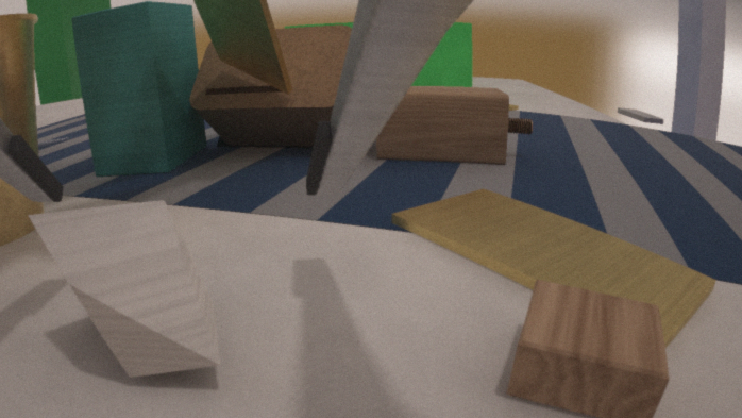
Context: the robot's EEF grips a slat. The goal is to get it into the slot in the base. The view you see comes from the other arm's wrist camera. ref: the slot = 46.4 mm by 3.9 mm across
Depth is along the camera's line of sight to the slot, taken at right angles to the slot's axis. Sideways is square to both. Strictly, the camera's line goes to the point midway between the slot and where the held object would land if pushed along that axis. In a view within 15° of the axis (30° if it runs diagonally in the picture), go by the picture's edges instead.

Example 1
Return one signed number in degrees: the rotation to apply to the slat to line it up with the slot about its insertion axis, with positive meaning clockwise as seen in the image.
-26.7
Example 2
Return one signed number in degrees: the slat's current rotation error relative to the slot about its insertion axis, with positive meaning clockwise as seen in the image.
26.7
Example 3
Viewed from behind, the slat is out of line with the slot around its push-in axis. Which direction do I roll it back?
Counterclockwise
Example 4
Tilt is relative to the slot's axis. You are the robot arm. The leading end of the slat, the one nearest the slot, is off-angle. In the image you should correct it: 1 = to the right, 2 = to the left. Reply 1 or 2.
1
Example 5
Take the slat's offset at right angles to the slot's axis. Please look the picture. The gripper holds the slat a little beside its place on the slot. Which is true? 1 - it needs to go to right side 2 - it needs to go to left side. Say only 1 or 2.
2
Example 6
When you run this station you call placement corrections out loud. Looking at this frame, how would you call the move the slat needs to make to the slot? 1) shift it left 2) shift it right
1
